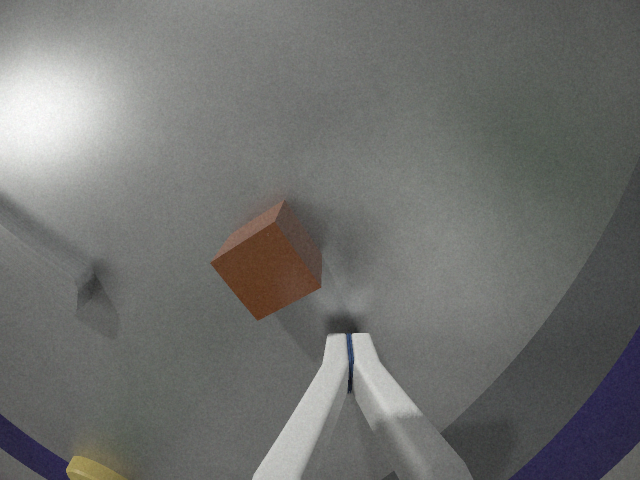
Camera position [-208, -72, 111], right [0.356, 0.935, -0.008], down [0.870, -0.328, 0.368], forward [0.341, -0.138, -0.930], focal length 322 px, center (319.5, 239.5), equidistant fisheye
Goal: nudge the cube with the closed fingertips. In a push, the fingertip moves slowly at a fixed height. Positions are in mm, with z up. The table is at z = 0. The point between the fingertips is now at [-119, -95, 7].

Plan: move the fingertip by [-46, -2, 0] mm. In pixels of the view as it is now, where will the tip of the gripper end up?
[301, 258]

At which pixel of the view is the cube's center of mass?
[270, 258]

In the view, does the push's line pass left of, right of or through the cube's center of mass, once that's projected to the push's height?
Right of it

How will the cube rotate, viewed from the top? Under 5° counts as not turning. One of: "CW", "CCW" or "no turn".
CCW

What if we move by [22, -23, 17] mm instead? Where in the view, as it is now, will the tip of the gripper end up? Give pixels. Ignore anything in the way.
[315, 422]

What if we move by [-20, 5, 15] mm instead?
[347, 336]

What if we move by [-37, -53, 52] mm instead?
[144, 410]
